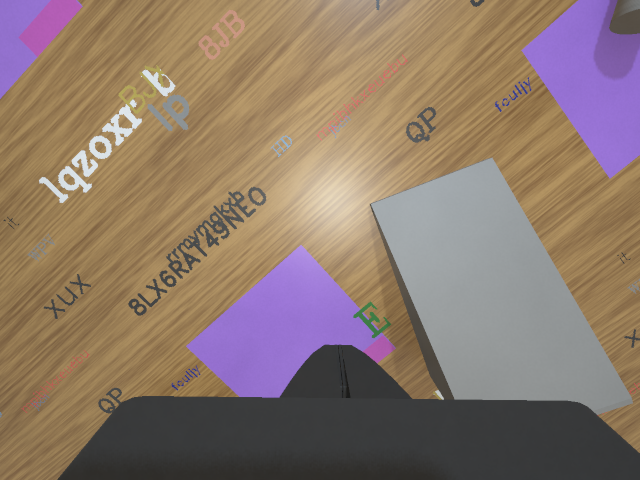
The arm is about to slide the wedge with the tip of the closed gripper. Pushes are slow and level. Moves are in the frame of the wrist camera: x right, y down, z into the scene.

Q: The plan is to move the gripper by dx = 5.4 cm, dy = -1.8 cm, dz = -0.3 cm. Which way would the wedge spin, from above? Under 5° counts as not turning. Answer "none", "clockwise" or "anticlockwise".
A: none

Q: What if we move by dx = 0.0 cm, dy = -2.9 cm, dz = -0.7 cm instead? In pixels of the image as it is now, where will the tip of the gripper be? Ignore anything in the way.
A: (338, 288)

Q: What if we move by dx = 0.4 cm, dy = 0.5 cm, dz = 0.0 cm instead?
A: (348, 368)
